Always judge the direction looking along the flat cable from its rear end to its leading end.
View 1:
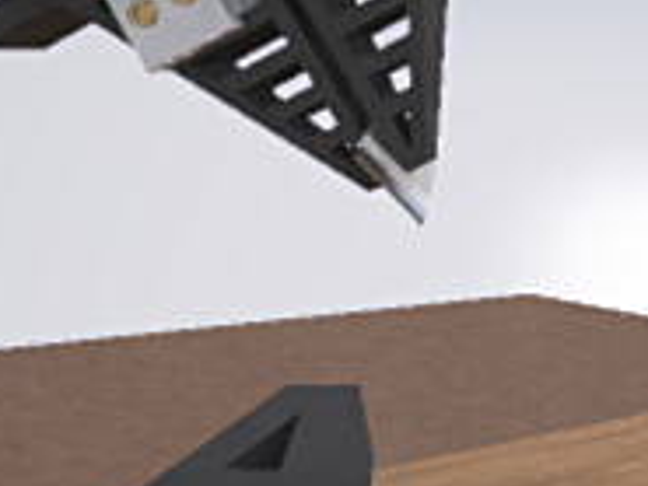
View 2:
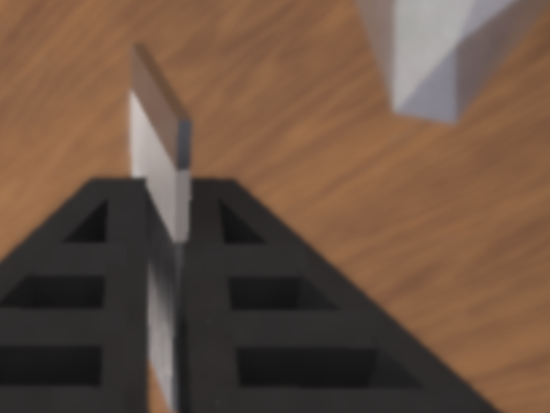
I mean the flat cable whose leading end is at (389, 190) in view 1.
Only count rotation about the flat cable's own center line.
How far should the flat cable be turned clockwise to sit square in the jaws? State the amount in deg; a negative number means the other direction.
-12
